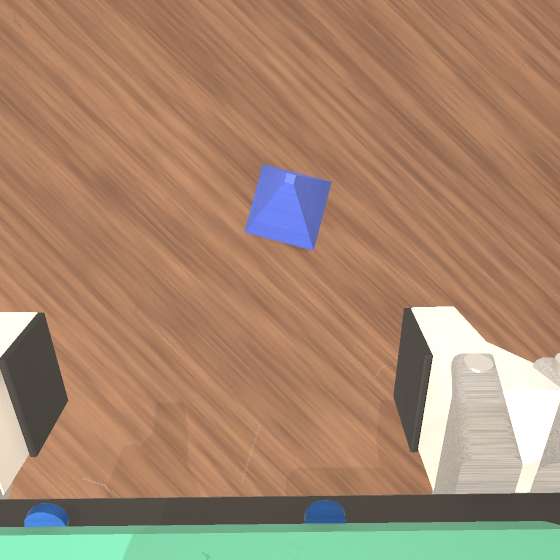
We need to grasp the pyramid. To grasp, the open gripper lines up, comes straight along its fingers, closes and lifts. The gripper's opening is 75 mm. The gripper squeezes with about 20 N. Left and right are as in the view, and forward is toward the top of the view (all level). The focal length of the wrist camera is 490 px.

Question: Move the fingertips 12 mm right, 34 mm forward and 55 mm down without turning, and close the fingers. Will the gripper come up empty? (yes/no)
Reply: yes
